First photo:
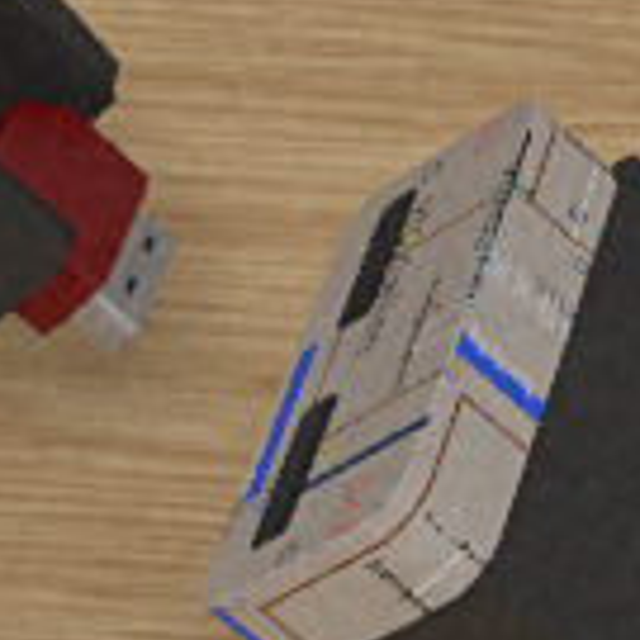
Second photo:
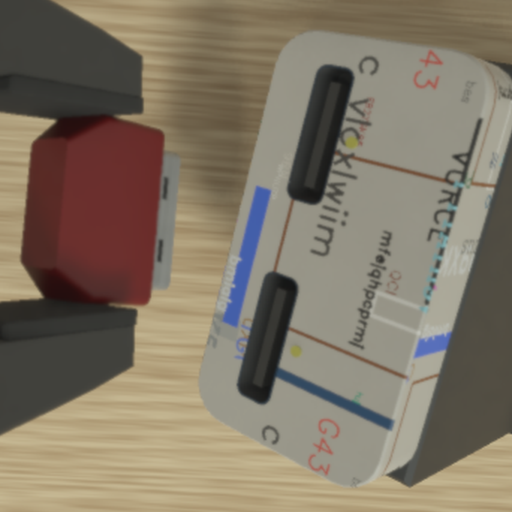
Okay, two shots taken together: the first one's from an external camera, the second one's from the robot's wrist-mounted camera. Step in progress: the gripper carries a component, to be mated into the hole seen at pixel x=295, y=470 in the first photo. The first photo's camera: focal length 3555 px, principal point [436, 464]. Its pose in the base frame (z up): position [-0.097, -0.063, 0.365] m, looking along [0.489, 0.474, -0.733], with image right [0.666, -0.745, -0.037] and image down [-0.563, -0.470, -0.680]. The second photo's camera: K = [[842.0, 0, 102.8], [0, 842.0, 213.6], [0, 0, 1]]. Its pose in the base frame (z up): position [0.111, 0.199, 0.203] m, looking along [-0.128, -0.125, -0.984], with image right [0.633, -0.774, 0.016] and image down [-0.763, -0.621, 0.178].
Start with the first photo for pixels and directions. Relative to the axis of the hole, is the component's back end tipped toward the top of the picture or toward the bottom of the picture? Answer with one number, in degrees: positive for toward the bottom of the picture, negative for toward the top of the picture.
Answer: -2
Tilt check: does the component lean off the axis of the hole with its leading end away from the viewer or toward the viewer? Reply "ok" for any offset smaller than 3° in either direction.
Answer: Toward
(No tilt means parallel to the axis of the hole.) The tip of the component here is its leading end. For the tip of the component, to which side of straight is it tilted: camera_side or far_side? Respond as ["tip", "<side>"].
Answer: ["tip", "camera_side"]
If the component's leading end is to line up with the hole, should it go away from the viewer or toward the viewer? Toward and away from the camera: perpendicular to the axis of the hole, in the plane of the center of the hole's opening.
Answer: Toward
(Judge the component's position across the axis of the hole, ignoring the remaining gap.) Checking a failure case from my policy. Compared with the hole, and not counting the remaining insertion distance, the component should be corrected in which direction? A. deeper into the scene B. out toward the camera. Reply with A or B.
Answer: B
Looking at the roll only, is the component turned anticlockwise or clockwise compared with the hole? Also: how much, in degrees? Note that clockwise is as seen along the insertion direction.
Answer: Anticlockwise, 14°
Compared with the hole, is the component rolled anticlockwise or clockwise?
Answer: Anticlockwise
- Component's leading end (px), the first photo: [144, 297]
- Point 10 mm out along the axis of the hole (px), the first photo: [233, 418]
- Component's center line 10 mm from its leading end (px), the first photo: [82, 242]
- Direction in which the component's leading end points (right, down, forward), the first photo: [0.71, 0.64, 0.30]
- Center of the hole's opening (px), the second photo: [267, 338]
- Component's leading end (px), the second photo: [161, 221]
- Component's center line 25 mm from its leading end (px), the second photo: [49, 203]
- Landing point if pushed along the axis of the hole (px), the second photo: [233, 222]
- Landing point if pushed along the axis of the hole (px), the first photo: [271, 403]
